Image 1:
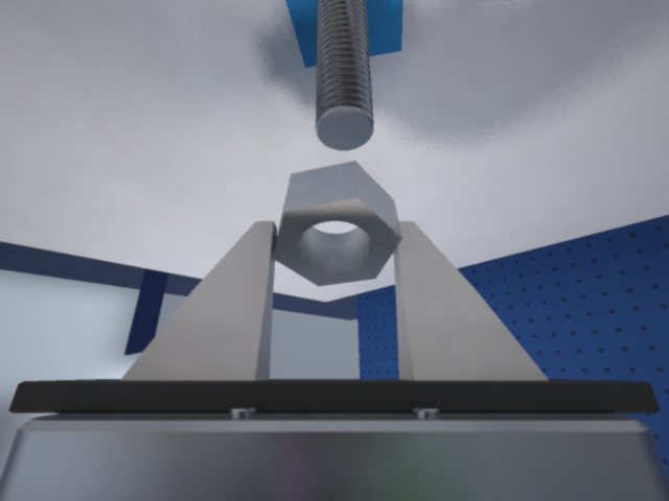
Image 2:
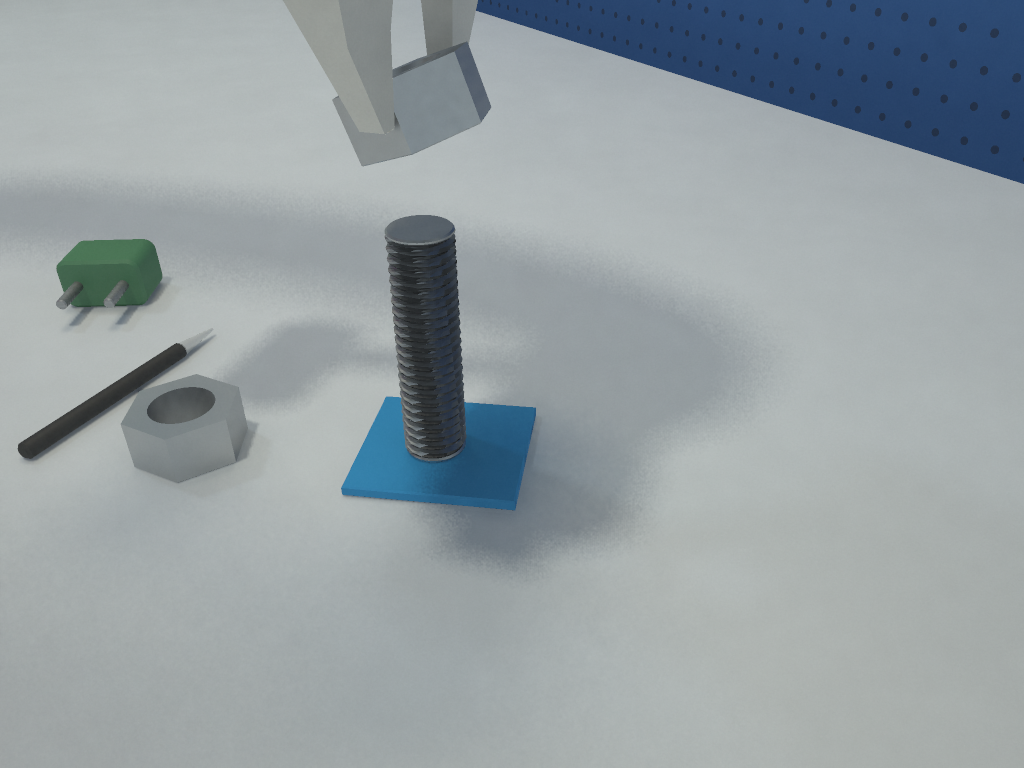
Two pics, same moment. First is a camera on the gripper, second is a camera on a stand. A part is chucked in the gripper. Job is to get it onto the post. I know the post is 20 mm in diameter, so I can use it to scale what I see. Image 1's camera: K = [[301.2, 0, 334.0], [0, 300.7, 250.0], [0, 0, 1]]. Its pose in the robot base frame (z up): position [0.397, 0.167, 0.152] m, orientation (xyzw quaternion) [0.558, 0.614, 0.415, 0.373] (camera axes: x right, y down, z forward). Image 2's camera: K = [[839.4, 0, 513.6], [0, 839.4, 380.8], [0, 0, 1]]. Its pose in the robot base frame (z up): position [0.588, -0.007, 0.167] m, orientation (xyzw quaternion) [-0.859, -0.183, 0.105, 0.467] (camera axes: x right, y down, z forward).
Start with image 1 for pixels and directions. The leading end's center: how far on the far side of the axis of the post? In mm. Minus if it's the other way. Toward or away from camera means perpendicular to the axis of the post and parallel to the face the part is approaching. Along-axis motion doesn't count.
5.7
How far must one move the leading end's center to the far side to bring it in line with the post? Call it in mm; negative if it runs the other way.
-5.7
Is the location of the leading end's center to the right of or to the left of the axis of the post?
Left
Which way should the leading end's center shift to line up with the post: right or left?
Right
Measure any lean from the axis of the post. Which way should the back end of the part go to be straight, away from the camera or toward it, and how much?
Away from the camera, 20.7 degrees.
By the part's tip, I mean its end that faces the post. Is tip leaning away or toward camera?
away
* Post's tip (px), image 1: x=344, y=132
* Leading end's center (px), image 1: x=335, y=210
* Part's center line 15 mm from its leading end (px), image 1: x=335, y=244
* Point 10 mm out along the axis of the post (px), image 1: x=345, y=156
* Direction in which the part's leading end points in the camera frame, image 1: [0.00, -0.73, 0.68]
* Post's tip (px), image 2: x=419, y=227
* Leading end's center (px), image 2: x=428, y=137
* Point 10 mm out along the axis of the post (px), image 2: x=416, y=192
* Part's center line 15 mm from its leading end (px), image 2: x=404, y=78
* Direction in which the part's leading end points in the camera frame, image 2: [0.35, 0.84, 0.42]
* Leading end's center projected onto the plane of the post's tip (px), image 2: x=434, y=234
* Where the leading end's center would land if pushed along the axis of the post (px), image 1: x=334, y=144
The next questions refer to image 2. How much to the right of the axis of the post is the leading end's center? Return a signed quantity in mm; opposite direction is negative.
3.9
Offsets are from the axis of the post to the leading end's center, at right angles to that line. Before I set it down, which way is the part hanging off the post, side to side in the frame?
Right
